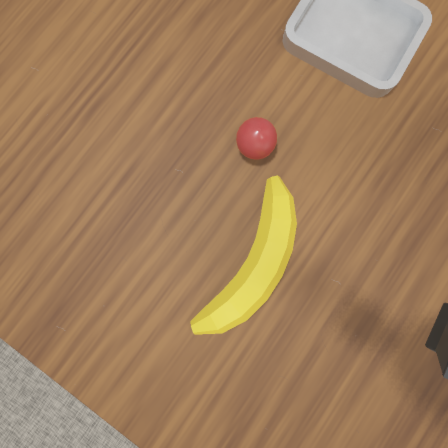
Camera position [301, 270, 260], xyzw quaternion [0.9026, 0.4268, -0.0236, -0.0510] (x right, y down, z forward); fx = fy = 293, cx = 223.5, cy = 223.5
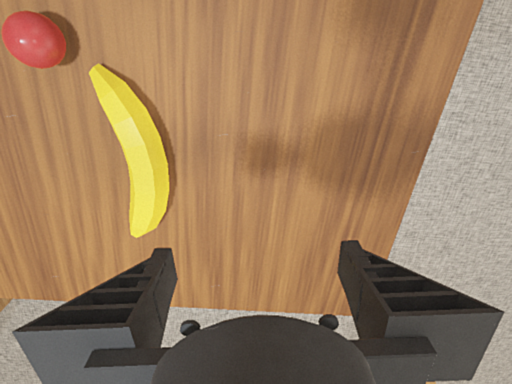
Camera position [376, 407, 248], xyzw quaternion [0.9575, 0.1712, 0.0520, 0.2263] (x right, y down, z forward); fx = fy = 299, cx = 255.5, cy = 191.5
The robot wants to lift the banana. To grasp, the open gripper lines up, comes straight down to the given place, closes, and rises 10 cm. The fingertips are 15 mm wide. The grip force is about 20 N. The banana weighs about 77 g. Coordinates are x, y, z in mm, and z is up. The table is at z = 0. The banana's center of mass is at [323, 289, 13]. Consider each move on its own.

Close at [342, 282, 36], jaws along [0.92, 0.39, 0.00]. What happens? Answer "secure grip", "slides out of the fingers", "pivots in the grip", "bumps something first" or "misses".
misses

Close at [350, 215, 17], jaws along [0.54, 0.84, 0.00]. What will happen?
The fingers miss it, and close on air.

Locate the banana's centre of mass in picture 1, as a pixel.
[257, 263]

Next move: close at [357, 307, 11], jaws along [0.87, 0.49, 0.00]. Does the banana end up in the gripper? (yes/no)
no

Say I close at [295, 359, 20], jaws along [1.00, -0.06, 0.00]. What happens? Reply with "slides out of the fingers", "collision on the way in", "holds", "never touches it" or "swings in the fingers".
collision on the way in

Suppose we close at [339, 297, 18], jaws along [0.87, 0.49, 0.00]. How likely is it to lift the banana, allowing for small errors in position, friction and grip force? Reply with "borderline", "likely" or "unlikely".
borderline
